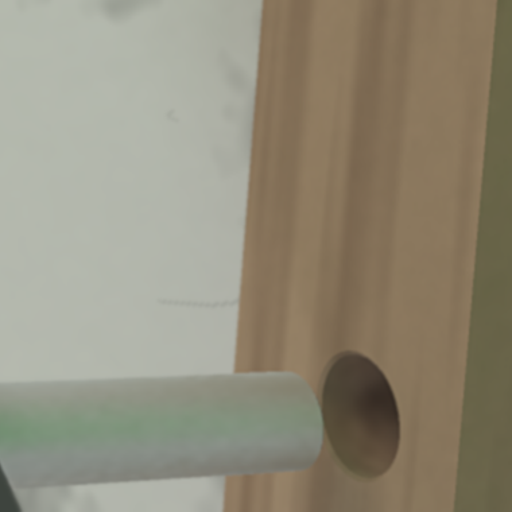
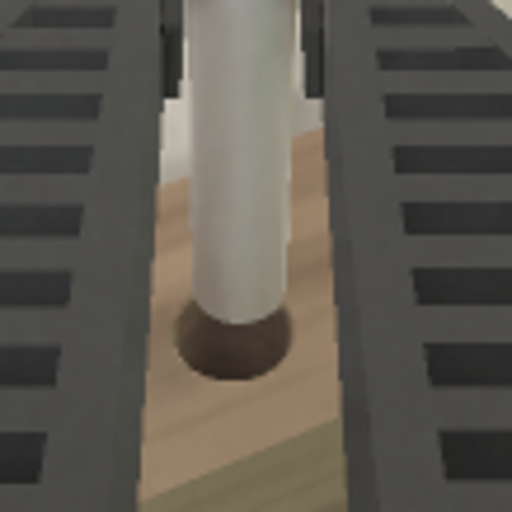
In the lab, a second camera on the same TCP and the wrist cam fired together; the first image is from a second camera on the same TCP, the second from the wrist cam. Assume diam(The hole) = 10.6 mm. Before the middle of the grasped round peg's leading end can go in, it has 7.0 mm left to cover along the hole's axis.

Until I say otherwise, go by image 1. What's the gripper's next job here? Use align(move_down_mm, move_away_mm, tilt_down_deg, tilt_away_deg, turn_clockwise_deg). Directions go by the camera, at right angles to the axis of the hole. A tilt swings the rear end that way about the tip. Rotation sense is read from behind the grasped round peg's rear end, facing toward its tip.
align(-0.1, 0.9, 0, 0, 0)
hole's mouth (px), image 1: x=356, y=415
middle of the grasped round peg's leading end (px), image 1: x=296, y=420
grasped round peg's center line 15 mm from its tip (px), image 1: x=145, y=428
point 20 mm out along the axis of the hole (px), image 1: x=160, y=427
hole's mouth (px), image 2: x=232, y=330
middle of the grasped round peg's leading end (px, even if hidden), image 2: x=239, y=288
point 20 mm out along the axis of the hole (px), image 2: x=231, y=184
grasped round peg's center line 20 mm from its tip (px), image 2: x=240, y=133
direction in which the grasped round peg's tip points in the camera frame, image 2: [-0.02, 0.75, 0.66]
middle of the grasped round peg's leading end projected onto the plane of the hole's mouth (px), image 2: x=239, y=336
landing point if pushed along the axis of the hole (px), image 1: x=363, y=416
